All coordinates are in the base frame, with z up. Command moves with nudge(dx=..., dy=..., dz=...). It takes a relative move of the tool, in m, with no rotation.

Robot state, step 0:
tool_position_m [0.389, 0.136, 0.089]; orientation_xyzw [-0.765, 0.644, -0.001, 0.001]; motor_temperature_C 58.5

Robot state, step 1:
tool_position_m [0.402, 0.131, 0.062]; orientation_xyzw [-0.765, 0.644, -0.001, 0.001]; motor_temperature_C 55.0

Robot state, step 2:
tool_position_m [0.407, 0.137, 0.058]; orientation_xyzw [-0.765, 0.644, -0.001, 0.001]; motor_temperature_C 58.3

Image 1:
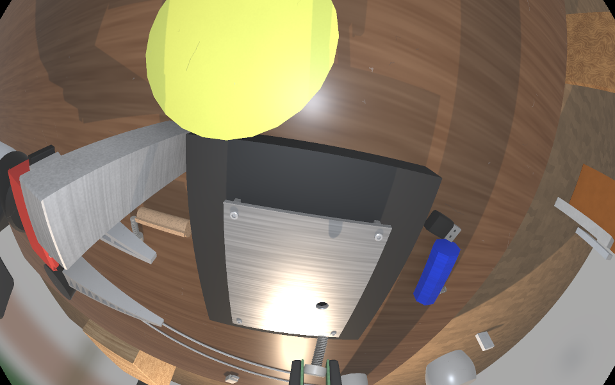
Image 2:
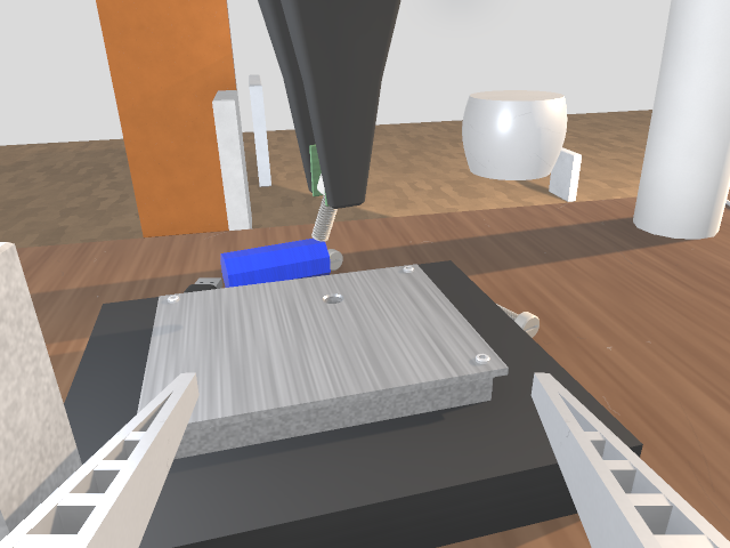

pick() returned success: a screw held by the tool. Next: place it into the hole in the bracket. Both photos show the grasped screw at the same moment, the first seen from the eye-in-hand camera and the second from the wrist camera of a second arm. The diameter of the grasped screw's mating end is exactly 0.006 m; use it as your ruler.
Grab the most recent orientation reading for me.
[-0.765, 0.644, -0.001, 0.001]

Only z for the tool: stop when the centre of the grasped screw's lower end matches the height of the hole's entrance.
nudge(dx=0.000, dy=0.000, dz=-0.024)

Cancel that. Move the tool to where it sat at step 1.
nudge(dx=-0.005, dy=-0.006, dz=0.004)
